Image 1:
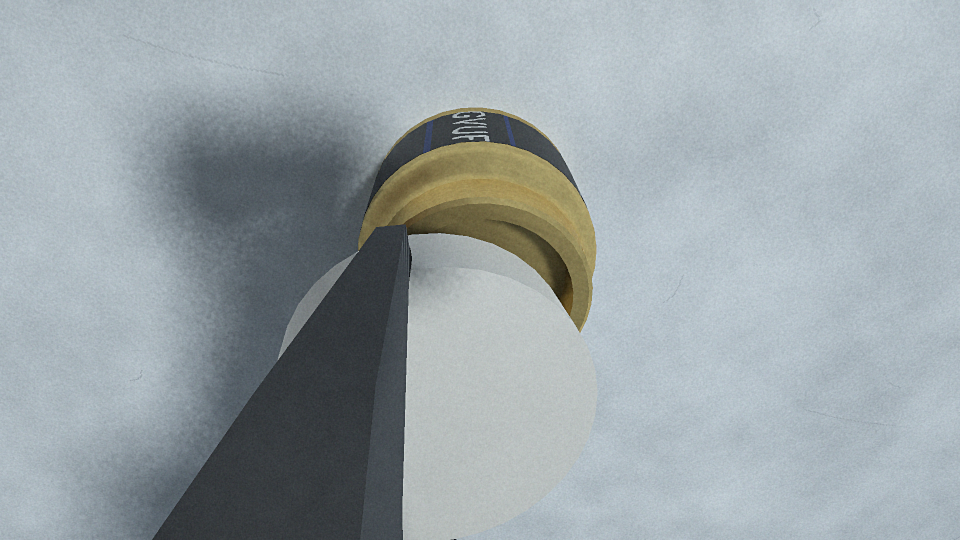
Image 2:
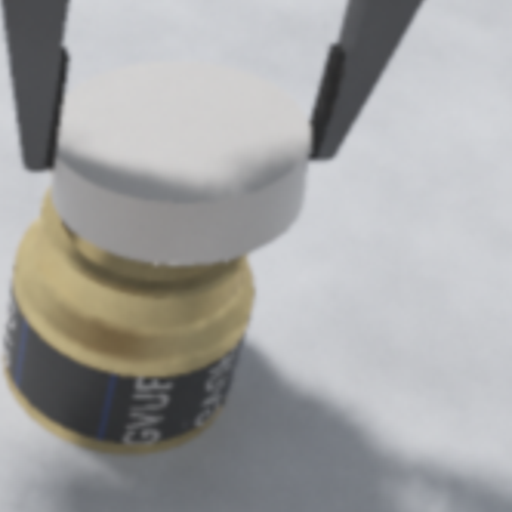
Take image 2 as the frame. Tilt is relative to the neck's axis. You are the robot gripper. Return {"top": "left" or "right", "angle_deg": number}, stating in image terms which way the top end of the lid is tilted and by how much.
{"top": "left", "angle_deg": 9}

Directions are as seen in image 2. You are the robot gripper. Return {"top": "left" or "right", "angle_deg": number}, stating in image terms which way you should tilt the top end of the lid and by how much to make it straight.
{"top": "right", "angle_deg": 9}

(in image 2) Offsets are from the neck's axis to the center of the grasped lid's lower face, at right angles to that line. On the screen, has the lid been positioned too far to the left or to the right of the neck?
It has been positioned too far to the right.

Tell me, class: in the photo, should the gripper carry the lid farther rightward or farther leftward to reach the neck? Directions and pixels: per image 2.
It should carry it farther leftward.

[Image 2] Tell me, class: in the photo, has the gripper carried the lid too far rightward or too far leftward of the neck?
It has carried it too far rightward.

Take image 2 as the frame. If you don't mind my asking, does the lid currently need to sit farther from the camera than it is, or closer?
farther

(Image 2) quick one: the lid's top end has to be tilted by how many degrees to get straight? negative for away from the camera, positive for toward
+5°

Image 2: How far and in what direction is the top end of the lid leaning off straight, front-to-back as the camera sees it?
5° away from the camera

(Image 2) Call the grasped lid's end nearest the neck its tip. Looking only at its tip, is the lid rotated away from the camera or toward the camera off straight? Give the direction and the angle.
Toward the camera, 5°
